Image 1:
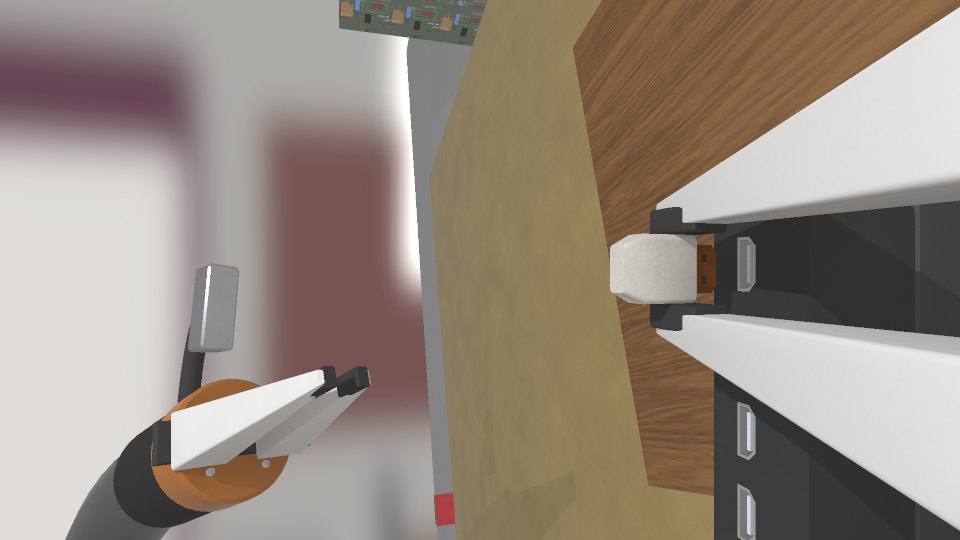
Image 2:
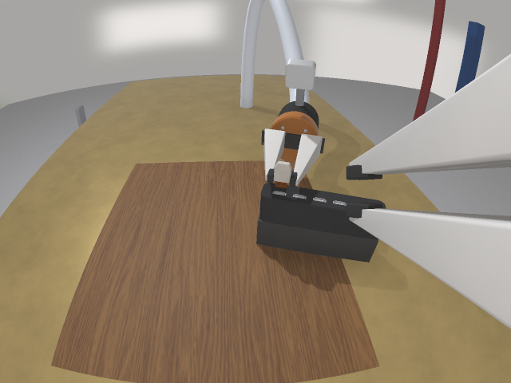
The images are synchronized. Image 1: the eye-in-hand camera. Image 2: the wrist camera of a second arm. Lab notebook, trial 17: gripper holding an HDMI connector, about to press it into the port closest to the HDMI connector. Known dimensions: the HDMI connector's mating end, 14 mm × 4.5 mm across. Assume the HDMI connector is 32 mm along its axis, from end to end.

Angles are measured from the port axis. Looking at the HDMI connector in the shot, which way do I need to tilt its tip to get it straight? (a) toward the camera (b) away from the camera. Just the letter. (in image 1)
a
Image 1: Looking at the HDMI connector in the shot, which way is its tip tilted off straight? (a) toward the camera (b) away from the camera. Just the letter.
b
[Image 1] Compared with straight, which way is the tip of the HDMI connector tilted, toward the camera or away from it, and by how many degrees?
Away from the camera, 2°
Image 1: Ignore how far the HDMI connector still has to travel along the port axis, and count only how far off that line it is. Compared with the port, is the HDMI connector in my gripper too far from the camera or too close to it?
It's too far from the camera.
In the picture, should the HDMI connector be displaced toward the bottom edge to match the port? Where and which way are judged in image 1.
No
